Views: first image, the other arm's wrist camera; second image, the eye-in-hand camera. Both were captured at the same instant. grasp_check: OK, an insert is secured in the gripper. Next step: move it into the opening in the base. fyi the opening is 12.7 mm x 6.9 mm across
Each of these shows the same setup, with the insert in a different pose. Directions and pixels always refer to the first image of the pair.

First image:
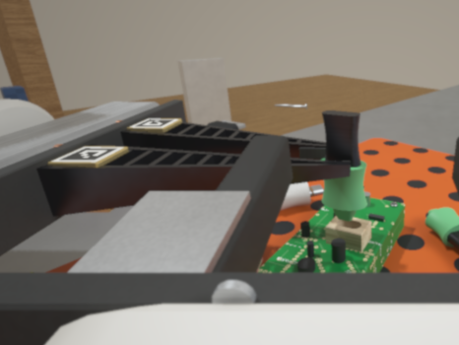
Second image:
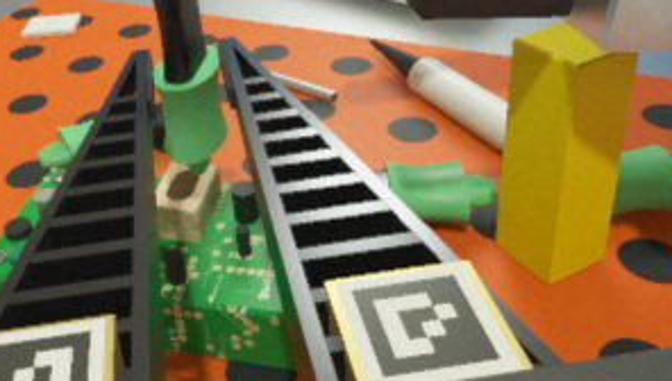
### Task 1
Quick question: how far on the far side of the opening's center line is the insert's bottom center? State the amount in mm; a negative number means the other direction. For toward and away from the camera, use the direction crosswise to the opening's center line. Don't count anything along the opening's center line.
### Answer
-4.9
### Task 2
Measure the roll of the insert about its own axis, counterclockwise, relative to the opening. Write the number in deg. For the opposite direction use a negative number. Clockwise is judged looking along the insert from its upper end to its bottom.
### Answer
-1
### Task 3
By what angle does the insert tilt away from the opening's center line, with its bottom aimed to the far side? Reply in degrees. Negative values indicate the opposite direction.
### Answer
0
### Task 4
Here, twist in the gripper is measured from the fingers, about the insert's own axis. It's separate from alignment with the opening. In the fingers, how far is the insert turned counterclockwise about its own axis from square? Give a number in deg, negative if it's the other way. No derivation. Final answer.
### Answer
-22
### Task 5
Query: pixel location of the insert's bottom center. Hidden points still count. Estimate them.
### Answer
[344, 218]

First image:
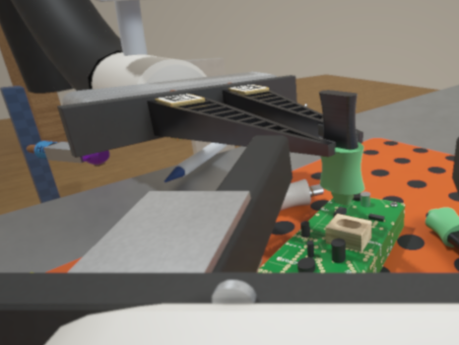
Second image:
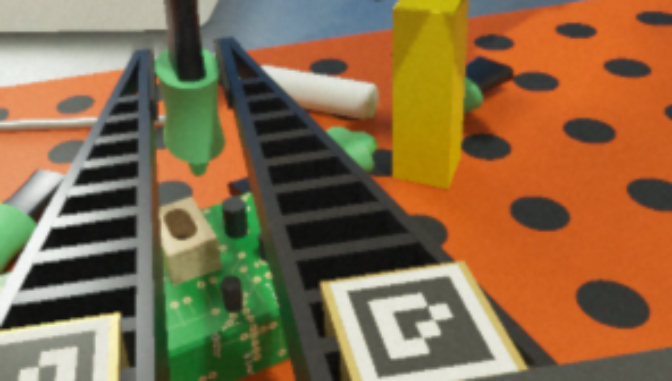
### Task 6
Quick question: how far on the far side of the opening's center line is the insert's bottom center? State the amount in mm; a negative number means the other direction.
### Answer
-5.8
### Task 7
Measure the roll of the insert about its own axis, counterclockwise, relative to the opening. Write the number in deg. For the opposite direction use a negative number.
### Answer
-8
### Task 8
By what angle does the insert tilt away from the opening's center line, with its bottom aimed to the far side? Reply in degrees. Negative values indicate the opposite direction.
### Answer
2
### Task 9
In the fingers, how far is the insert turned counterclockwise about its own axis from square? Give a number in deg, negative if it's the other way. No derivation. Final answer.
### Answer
8
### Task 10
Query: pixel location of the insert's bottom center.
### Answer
[342, 202]
